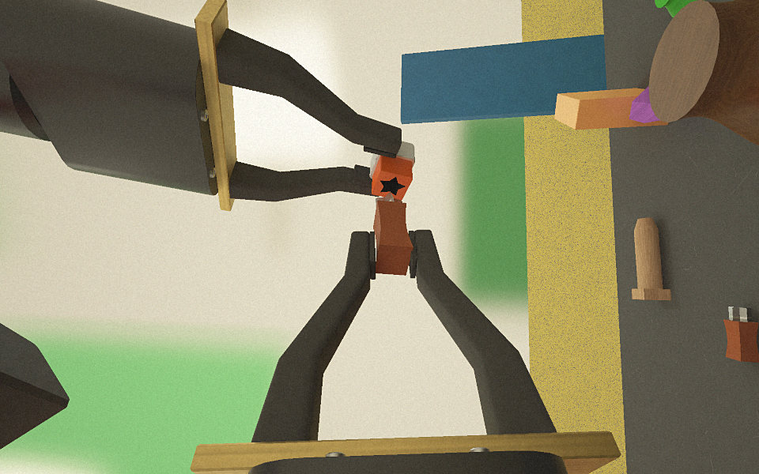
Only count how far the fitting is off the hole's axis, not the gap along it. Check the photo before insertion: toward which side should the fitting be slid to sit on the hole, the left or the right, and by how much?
The right, 2 mm
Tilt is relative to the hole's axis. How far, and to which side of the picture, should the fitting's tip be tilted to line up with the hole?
3.4° to the right
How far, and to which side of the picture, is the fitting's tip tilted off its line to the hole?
3.4° to the left
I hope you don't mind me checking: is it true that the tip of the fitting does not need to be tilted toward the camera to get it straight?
No
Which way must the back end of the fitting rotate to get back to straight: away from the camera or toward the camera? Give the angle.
Away from the camera, 14.8°
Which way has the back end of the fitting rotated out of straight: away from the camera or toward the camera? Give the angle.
Toward the camera, 14.8°
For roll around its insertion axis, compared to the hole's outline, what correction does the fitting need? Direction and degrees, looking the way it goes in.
Clockwise 8.4°
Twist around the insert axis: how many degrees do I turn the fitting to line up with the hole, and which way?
8.4°, clockwise
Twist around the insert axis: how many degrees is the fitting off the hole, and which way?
8.4°, counterclockwise
